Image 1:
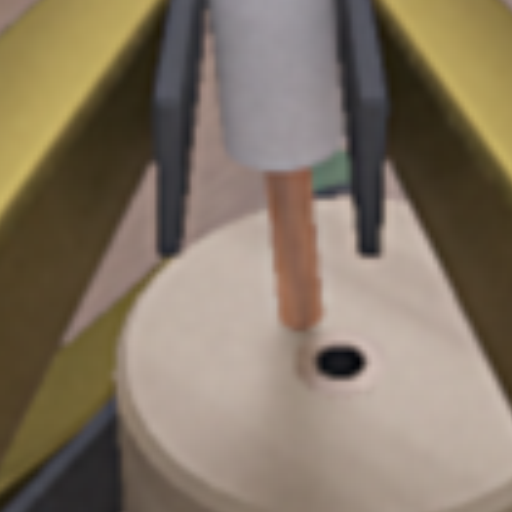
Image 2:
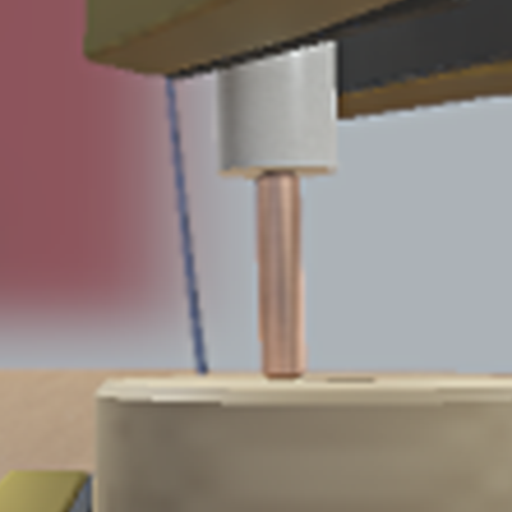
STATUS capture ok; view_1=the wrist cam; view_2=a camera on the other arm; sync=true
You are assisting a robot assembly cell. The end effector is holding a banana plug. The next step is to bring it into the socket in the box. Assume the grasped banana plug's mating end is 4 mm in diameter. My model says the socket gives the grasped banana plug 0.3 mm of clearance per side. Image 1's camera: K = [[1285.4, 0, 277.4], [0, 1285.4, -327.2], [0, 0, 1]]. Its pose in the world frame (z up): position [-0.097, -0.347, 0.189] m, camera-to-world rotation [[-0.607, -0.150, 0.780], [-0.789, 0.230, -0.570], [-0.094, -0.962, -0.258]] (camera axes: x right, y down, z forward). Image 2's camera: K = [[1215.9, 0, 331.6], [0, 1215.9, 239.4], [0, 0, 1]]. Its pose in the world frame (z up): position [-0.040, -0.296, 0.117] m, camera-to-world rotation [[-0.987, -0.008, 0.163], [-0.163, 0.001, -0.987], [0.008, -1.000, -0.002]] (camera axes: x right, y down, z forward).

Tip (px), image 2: (283, 379)
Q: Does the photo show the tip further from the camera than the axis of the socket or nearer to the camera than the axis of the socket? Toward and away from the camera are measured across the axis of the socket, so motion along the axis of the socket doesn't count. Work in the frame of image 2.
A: Further
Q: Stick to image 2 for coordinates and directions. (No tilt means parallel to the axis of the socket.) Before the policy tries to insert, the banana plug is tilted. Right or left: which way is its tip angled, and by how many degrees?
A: Right, 2 degrees
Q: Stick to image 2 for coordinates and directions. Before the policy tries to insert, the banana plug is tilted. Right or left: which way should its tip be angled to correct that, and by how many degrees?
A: Left, 2 degrees
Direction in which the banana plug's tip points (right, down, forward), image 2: [0.03, 1.00, -0.05]
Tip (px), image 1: (301, 320)
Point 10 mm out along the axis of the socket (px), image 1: (336, 256)
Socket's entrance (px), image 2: (350, 382)
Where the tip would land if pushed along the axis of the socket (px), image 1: (301, 322)
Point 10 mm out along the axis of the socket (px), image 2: (350, 265)
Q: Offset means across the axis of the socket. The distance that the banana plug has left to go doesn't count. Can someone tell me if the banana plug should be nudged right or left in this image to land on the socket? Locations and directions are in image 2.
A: It should be nudged right.
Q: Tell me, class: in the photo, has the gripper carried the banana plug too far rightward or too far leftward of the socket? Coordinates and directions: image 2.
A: It has carried it too far leftward.
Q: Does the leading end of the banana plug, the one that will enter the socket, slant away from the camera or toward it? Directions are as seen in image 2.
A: away
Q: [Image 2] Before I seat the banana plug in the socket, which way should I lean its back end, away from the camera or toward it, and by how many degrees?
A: Away from the camera, by 2 degrees.
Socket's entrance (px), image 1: (340, 362)
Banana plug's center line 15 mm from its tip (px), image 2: (278, 206)
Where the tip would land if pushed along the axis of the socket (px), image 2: (283, 381)
